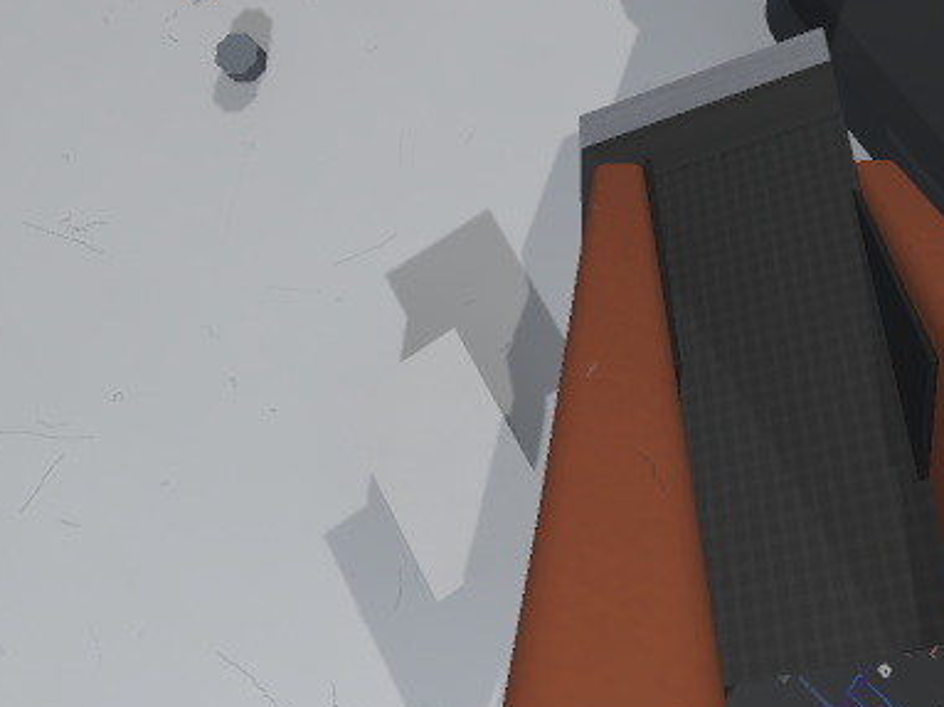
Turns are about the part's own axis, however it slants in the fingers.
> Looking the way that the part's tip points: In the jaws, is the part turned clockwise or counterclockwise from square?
counterclockwise

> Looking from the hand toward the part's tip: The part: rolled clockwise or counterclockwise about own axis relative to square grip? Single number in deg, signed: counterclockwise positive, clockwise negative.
29

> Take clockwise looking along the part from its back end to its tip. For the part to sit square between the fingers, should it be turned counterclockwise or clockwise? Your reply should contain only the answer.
clockwise

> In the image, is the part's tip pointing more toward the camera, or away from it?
away

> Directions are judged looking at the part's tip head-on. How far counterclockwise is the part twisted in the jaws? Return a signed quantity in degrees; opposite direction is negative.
-29
